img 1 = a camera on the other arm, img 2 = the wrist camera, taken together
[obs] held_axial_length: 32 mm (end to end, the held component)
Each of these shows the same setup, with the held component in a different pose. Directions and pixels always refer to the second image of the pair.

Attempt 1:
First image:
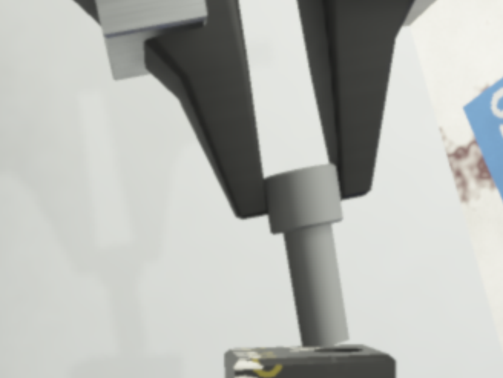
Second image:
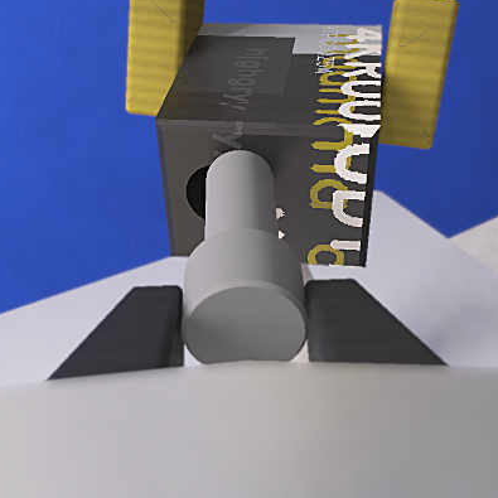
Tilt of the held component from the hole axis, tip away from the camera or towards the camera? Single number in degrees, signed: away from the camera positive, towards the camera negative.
2.9
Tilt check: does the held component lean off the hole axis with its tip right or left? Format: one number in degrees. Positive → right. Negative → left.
-8.7
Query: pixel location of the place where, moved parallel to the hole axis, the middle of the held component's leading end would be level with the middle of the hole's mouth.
(241, 174)

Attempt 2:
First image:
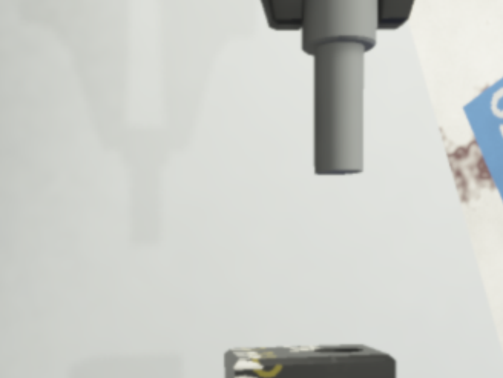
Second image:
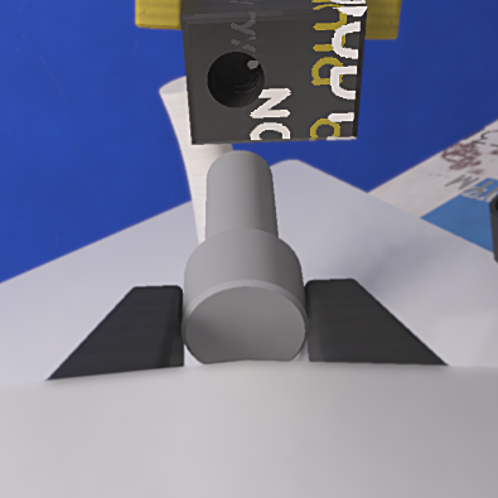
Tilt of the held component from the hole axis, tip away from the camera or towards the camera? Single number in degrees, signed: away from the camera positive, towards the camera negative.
0.0
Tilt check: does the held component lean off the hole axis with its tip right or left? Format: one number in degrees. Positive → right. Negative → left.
0.0
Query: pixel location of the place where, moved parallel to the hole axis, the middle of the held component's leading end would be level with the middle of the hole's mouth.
(235, 80)
